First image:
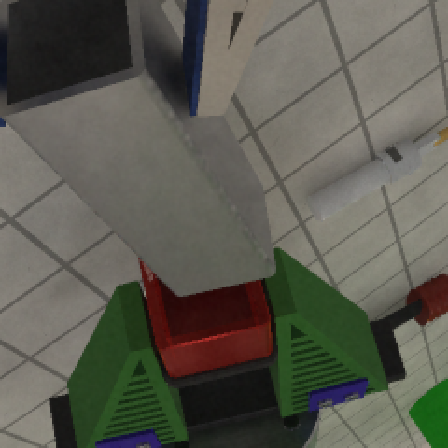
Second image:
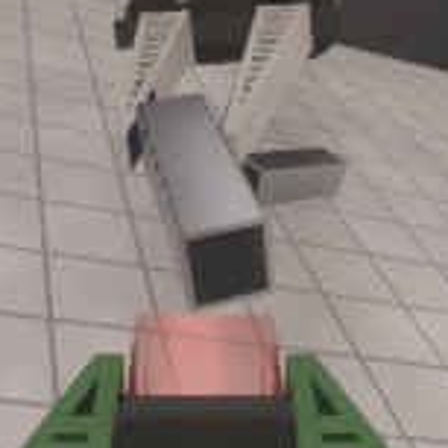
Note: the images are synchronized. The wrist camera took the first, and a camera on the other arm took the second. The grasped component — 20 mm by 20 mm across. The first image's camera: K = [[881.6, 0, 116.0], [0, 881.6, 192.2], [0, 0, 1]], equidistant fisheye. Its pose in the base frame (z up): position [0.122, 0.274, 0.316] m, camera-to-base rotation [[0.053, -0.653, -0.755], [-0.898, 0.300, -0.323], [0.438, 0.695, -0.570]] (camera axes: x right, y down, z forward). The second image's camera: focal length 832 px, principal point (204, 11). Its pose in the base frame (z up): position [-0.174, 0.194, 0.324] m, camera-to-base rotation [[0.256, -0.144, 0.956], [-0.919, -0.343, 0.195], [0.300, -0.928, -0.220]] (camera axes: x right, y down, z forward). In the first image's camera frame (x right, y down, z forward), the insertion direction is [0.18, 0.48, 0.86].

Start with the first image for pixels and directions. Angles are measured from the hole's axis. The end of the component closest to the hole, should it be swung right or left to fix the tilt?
It should be swung left.
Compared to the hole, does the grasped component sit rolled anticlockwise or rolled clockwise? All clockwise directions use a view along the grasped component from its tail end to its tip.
clockwise
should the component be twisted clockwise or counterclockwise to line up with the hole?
counterclockwise
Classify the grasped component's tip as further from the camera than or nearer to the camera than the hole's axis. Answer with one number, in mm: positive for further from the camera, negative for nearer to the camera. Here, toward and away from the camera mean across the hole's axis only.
-3.0
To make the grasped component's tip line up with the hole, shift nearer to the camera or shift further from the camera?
further
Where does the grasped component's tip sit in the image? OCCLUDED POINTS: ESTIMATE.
(219, 238)
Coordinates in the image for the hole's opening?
(202, 285)
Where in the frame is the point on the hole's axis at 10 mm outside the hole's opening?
(198, 266)
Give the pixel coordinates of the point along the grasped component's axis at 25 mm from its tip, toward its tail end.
(177, 181)
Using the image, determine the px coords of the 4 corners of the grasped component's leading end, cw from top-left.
(165, 204), (262, 180), (277, 275), (174, 298)
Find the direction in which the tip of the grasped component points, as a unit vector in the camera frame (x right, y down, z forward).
[0.38, 0.42, 0.82]
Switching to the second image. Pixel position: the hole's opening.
(204, 369)
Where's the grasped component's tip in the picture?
(228, 265)
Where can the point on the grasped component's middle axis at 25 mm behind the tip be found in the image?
(204, 205)
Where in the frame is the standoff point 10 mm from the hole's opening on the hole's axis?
(204, 332)
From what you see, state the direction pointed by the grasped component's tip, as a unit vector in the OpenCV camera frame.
[0.21, 0.30, -0.93]
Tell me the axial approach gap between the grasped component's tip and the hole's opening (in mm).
27.3
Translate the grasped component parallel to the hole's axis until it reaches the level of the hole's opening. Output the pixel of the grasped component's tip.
(232, 354)
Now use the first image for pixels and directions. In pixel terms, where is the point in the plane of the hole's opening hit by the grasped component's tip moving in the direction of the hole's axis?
(228, 292)
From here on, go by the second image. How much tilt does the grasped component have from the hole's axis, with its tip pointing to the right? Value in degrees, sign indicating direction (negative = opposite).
12
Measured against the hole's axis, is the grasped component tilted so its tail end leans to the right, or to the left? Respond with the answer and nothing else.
left
